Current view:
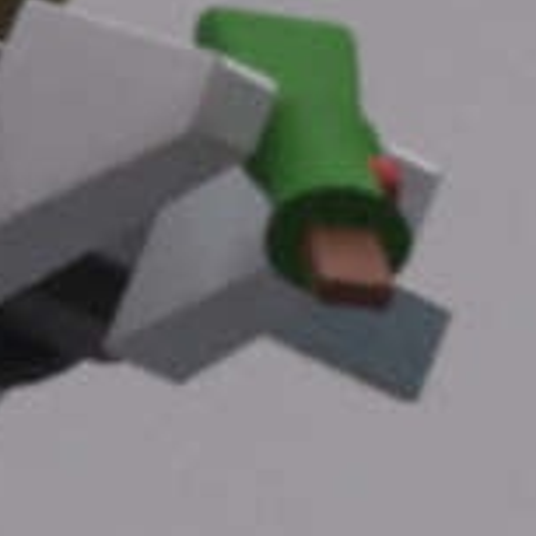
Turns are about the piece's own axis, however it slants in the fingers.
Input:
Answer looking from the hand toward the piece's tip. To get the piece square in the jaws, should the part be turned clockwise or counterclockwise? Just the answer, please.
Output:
counterclockwise
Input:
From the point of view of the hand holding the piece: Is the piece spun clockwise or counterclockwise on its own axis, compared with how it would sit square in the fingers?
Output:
clockwise
